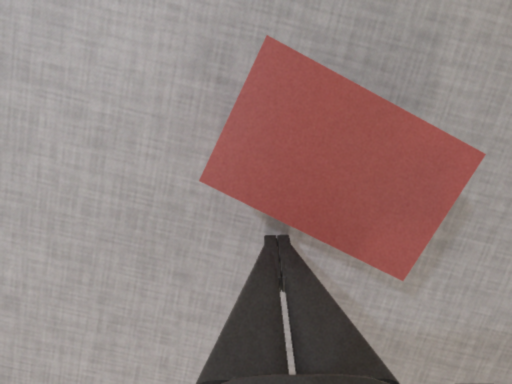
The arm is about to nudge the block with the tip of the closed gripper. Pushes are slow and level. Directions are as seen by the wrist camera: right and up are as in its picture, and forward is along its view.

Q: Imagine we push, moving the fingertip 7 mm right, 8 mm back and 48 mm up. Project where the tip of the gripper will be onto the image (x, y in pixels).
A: [288, 163]

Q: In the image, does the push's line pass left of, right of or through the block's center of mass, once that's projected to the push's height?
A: Left of it

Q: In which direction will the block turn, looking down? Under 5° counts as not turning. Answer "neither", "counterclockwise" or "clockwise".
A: clockwise
